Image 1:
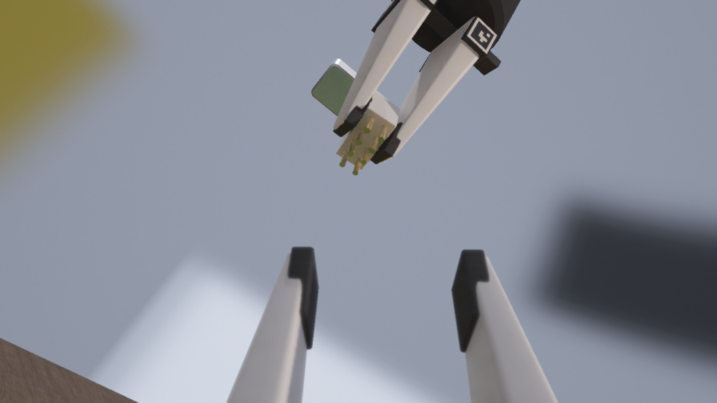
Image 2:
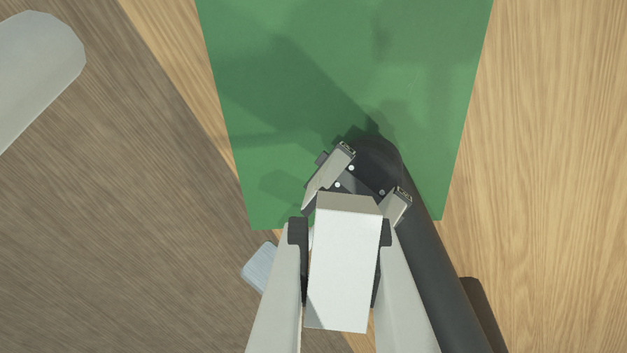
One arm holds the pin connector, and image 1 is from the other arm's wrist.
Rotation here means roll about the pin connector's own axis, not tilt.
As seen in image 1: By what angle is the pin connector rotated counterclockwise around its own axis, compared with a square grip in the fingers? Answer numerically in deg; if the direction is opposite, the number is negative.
5

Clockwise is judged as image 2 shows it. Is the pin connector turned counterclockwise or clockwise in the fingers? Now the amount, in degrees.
5 deg clockwise
